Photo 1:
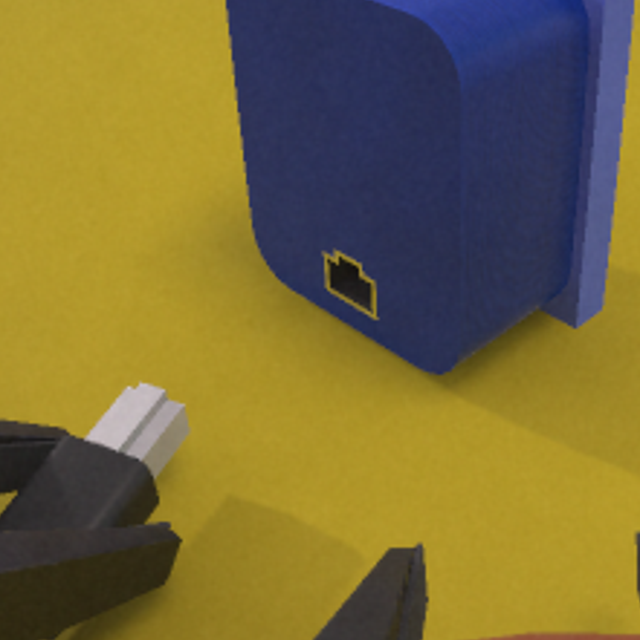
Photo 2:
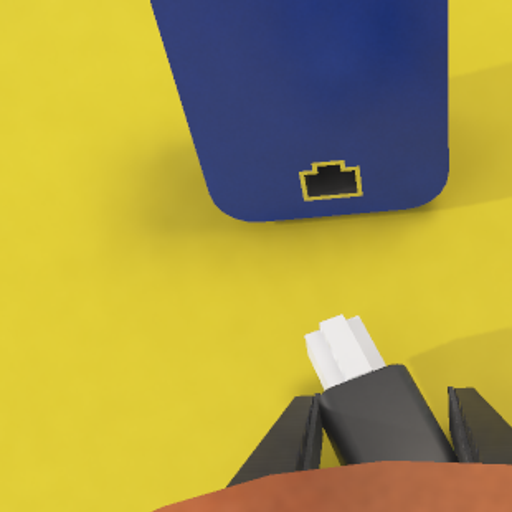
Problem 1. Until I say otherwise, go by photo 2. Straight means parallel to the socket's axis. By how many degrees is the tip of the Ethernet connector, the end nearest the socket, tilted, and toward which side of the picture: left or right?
21° to the left
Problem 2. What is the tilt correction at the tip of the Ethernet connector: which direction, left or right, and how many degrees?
Right, 21°
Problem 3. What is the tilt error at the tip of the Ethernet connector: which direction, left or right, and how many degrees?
Left, 21°
